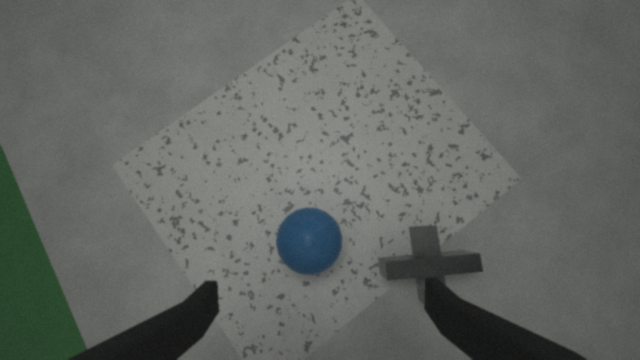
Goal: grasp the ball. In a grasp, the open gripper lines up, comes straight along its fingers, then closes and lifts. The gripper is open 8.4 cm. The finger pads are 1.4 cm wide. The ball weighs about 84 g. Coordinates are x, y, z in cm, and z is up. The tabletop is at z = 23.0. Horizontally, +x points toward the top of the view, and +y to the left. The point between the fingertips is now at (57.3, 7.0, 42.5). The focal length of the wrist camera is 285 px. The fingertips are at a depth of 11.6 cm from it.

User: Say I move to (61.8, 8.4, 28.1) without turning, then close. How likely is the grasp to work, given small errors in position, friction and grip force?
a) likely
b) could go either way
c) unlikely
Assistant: c
